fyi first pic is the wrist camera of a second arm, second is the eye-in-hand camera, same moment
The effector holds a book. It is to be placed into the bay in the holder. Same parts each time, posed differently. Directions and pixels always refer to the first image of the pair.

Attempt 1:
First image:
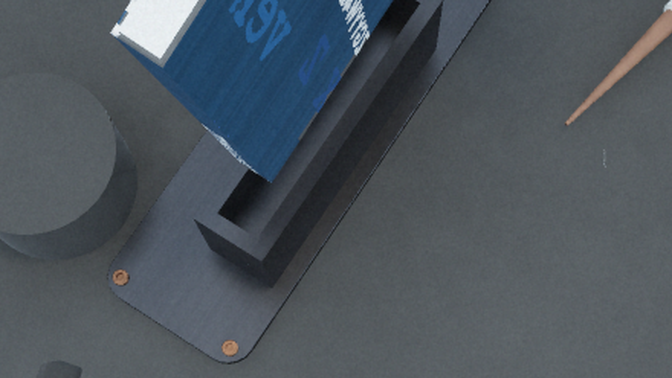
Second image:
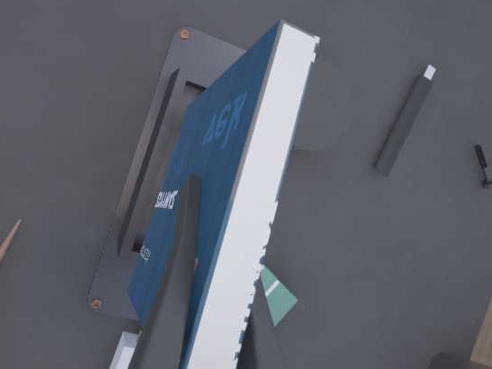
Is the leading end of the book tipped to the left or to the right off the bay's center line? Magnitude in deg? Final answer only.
Right, 6°
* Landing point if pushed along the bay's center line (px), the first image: (342, 76)
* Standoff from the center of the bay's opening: 18 mm

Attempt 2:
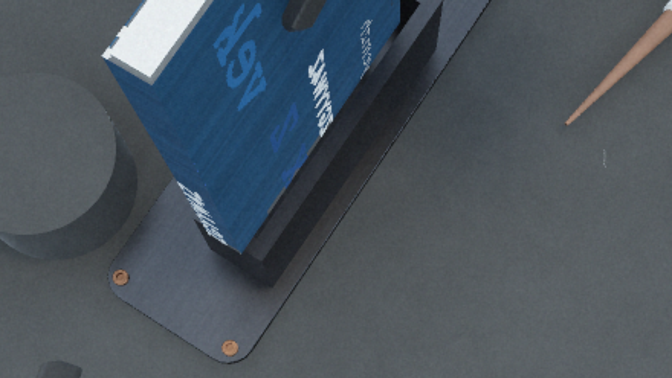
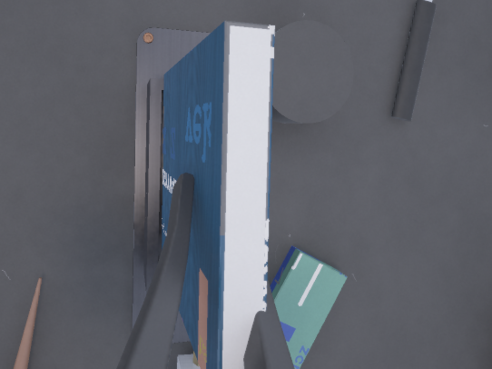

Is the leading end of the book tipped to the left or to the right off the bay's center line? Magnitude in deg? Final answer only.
Right, 2°
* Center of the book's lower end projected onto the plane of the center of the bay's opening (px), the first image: (306, 128)
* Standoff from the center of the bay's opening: 1 mm

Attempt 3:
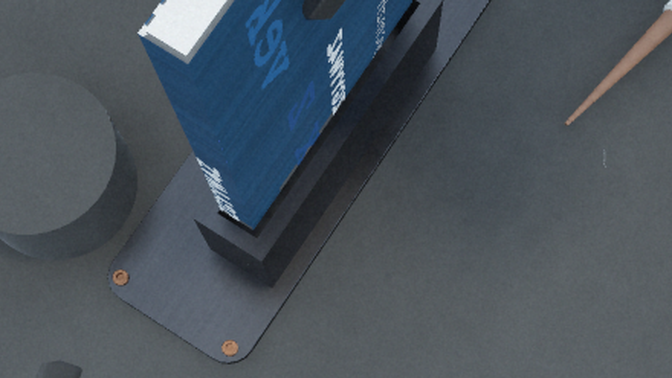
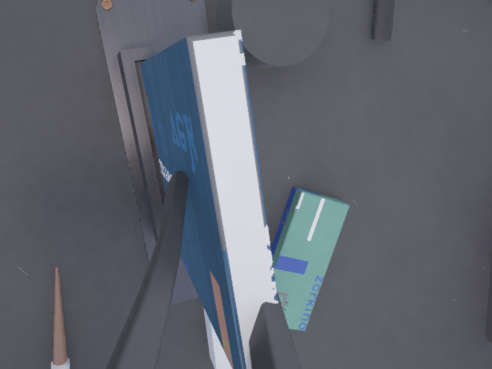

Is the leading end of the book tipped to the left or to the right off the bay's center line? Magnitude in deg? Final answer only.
0°
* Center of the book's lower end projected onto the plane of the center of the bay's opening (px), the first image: (318, 104)
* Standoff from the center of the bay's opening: 0 mm
